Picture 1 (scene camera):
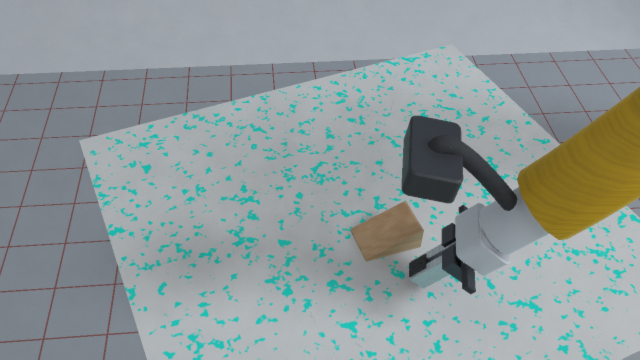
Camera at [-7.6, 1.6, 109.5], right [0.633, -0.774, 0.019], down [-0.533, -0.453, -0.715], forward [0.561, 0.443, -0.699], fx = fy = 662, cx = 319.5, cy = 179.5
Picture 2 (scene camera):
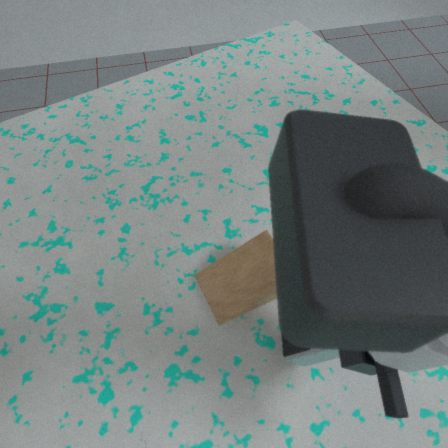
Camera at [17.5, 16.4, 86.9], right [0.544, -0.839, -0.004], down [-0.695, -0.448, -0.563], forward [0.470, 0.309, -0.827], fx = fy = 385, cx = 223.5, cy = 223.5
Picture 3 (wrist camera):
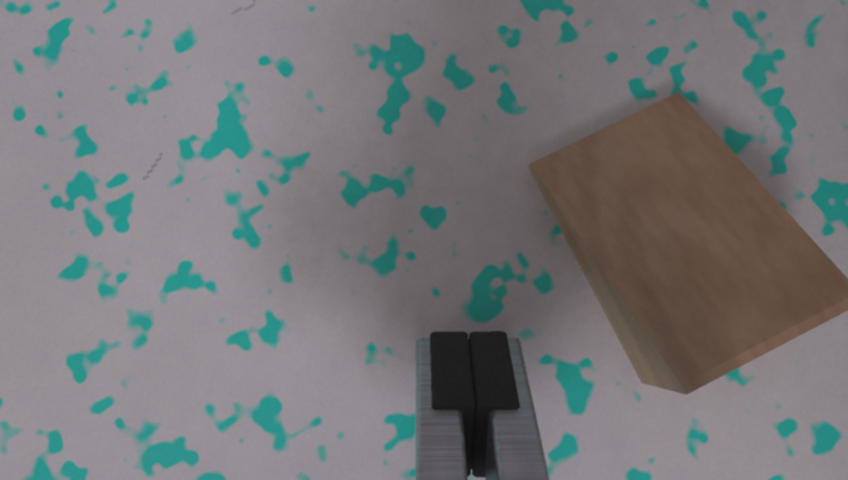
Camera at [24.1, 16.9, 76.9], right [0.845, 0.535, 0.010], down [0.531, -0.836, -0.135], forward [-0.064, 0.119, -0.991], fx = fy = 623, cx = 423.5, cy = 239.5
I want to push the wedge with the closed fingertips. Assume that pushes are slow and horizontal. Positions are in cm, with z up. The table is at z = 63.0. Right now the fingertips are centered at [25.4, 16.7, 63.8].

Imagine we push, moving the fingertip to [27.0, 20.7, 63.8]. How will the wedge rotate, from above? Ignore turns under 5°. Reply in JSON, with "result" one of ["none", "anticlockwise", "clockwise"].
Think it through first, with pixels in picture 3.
The push goes from [466, 367] to [630, 245].
In picture 3, it goes mostly right.
The center of mass is at [688, 259].
The push's line passes above the center of mass.
Pushing right, above the center of mass, turns it clockwise.
Answer: {"result": "clockwise"}

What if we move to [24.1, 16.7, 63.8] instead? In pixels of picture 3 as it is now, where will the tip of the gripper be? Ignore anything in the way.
[413, 333]
